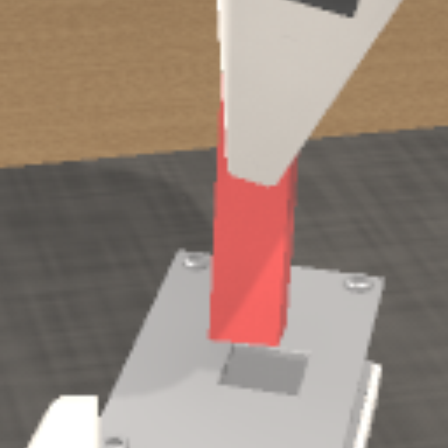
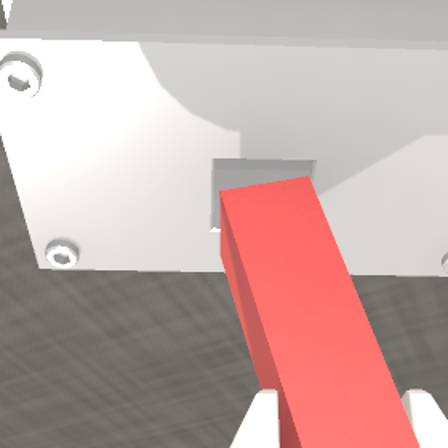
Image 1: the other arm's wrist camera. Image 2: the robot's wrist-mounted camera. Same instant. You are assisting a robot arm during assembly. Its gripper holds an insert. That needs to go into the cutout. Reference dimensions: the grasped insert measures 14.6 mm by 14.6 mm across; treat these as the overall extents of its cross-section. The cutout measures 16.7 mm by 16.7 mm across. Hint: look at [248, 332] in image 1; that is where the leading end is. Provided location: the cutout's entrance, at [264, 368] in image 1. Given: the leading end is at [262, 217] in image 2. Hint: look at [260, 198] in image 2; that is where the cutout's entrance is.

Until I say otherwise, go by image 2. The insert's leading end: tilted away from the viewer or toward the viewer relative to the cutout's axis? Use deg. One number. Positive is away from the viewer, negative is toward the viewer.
1
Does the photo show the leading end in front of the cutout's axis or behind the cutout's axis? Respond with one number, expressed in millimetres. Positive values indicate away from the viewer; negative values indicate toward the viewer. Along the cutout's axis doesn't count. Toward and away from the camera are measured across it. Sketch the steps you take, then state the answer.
Image 2: leading end at [262, 217], cutout at [260, 198]
Image 1: leading end at [248, 332], cutout at [264, 368]
Let g be the gap along the axis, d the offset away from image 2's camera, and s the offset to the right in image 2
s ≈ 0.2 mm
In image 2 it looks 3.1 mm out along the axis: 0.71 g + 0.7 d = 3.1
In image 1 it looks -4.1 mm across the axis (right is positive): 1.0 d + 0.04 s = -4.1
Solving: g = 8.4 mm, d = -4.1 mm
Final answer: -4.1
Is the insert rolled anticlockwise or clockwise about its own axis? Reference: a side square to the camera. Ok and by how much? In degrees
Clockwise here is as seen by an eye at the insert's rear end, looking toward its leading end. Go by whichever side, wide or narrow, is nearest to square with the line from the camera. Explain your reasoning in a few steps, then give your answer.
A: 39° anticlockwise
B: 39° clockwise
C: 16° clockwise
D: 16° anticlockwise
Across its leading end, its midline runs from [219, 224] to [304, 210]
Square to the camera, that would run from [221, 233] to [304, 201]
So it's rolled about 16° clockwise
Final answer: C
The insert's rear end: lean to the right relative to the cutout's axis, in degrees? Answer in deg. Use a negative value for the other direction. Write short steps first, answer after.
Leading end at [262, 217]
30 mm back along its center line: [313, 360]
If it were straight, that would be at [267, 369]
The difference has a component of 46.0 px to the right
At about 6.76 px/mm, that's 46.0 / 6.76 = 6.8 mm
Its rear end leans asin(6.8 / 30) = 13° that way, so its leading end points to the left
Final answer: 13
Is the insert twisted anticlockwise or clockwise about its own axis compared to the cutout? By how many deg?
Anticlockwise, 2°
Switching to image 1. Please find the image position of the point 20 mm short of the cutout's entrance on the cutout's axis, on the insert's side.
[271, 287]
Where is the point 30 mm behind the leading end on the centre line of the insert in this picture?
[256, 193]
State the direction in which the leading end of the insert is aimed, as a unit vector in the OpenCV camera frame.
[-0.03, 0.91, 0.41]
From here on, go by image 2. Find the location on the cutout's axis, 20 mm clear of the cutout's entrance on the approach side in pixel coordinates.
[263, 287]
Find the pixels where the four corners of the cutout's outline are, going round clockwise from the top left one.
[214, 160], [313, 162], [301, 231], [212, 230]
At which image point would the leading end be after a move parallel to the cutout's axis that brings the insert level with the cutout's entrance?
[261, 180]
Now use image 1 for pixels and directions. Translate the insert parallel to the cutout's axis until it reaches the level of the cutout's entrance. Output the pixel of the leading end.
[245, 365]
